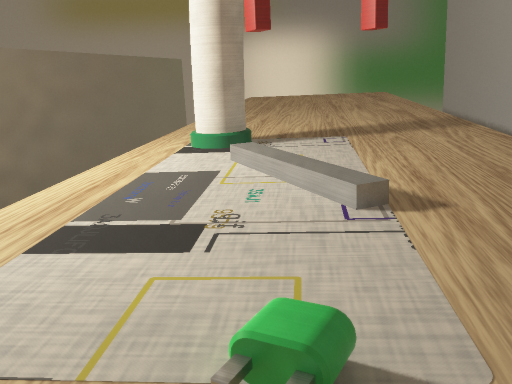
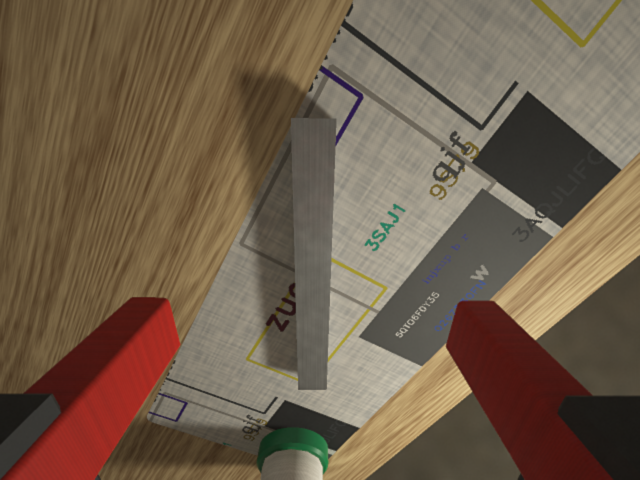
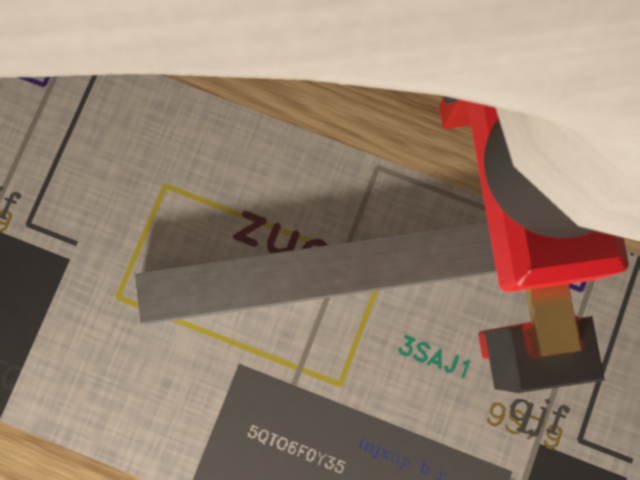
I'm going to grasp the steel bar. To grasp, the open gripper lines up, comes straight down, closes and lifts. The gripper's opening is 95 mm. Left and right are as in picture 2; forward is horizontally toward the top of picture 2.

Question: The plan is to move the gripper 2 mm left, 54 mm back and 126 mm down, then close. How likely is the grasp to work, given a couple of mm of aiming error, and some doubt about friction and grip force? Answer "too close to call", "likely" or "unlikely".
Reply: likely
